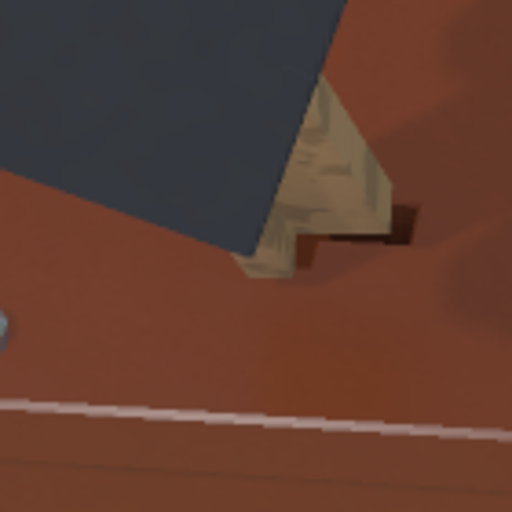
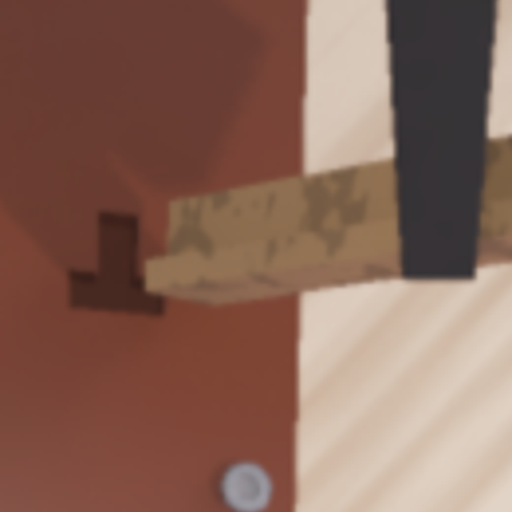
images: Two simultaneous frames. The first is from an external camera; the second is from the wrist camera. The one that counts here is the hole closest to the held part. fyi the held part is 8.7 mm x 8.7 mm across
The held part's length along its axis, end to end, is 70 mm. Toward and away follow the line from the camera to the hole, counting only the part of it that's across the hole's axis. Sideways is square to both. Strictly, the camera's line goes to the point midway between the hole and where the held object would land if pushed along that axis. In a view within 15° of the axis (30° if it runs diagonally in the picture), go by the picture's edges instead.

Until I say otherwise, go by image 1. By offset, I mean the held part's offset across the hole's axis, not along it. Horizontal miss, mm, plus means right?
-1.1 mm
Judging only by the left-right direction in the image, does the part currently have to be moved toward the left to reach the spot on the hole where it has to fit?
No
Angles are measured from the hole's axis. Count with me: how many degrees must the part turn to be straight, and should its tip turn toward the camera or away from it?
31 degrees, toward the camera.
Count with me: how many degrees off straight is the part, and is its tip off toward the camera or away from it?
31 degrees, away from the camera.
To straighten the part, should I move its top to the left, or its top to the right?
Top to the right
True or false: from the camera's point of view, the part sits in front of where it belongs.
True
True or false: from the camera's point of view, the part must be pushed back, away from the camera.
True
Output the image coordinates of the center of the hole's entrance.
(340, 219)
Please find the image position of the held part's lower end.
(321, 209)
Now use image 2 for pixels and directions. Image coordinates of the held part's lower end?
(180, 251)
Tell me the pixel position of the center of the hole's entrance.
(117, 261)
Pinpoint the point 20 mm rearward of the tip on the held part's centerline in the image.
(324, 227)
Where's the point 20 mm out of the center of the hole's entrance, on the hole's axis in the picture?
(145, 204)
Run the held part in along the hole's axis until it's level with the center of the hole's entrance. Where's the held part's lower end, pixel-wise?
(171, 266)
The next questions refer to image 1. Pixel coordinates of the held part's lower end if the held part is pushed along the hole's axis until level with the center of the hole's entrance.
(328, 275)
